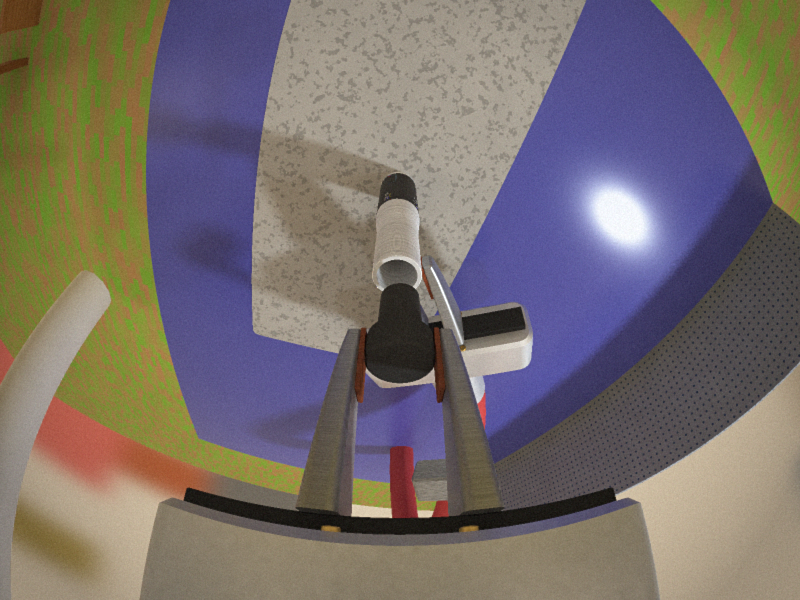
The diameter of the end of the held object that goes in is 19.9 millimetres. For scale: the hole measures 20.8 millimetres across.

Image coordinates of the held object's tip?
(399, 298)
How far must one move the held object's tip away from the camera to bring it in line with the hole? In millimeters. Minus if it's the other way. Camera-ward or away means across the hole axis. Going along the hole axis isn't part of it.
-3.5
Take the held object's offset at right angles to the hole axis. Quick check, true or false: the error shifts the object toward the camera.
False
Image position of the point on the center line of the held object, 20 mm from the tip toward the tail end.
(399, 328)
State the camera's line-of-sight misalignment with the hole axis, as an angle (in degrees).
37 deg
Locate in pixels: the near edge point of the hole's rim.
(397, 259)
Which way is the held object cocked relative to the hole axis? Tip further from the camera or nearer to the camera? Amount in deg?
0 deg
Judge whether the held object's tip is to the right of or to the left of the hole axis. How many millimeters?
Right, 1.5 mm
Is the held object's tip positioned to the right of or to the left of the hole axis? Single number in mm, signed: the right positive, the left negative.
1.5
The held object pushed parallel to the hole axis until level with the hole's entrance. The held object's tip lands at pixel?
(399, 282)
